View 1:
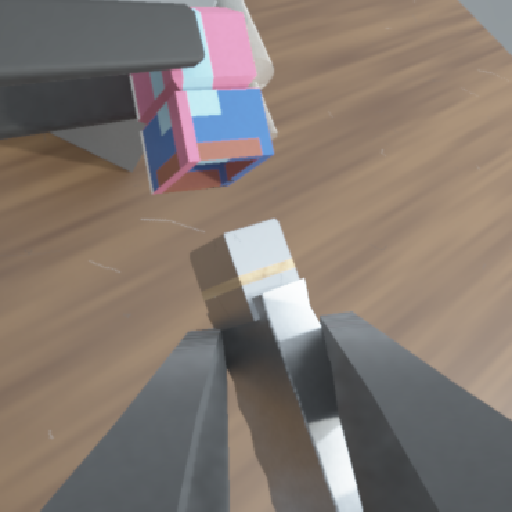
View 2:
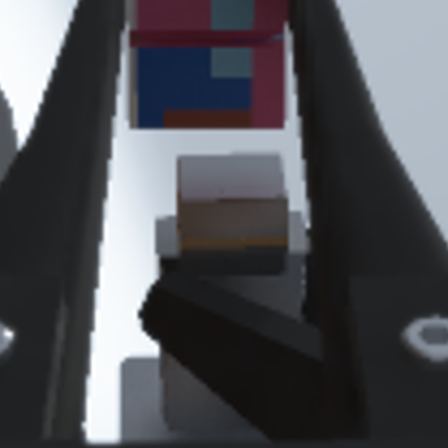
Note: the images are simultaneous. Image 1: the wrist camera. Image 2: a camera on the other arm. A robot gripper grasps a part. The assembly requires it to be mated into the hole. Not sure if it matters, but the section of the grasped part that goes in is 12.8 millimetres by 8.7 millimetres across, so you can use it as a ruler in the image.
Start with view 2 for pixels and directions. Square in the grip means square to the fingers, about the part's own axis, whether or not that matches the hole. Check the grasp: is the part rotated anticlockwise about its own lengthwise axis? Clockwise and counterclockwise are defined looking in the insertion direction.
No
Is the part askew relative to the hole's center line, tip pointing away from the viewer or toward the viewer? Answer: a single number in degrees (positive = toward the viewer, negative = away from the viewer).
9
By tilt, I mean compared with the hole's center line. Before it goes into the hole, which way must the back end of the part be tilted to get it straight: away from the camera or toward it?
The back end must be tilted 9° toward the camera.
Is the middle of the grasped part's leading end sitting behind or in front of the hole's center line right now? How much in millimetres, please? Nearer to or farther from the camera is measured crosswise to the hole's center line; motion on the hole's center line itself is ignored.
0.0 mm
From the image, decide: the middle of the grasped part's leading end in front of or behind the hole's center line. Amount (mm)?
0.0 mm
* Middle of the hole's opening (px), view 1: (210, 175)
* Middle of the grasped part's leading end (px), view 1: (230, 236)
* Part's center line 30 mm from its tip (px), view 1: (303, 439)
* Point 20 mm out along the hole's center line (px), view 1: (236, 307)
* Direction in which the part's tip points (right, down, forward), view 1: [-0.33, -0.93, 0.13]
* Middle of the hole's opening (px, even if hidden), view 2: (206, 101)
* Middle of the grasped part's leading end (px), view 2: (231, 175)
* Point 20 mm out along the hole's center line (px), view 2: (206, 246)
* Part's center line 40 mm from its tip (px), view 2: (230, 403)
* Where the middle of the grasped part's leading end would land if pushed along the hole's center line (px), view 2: (231, 101)
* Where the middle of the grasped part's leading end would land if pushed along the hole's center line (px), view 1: (217, 169)
